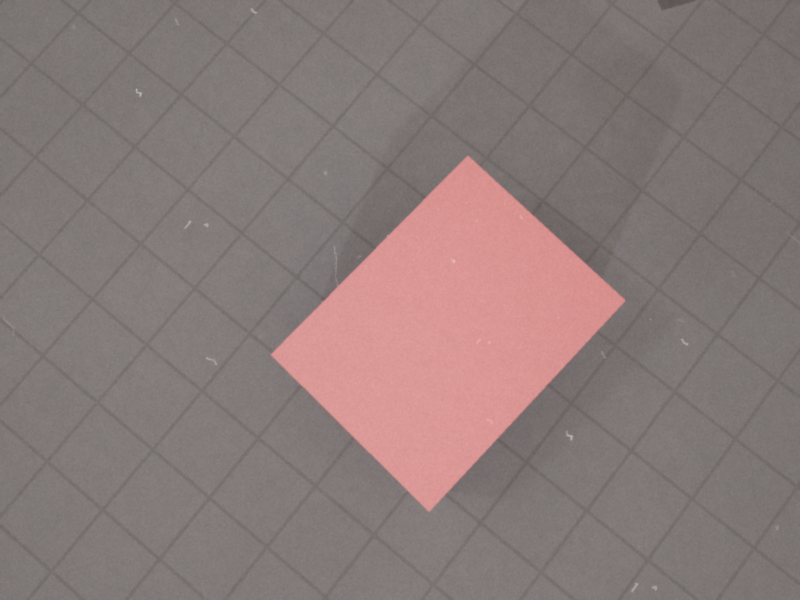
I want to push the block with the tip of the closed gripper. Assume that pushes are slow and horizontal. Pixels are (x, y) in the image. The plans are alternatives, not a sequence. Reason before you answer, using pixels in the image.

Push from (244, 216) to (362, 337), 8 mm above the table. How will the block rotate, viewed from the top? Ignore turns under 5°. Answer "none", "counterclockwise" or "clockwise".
Center of mass: (444, 333)
Looking along the push, its line passes 17 mm right of the center of mass.
Pushing on the right turns it counterclockwise.
Answer: counterclockwise

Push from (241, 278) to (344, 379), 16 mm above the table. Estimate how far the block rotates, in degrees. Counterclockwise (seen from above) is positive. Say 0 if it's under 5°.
Center of mass: (444, 333)
Looking along the push, its line passes 28 mm right of the center of mass.
Pushing on the right turns it counterclockwise.
Answer: 32
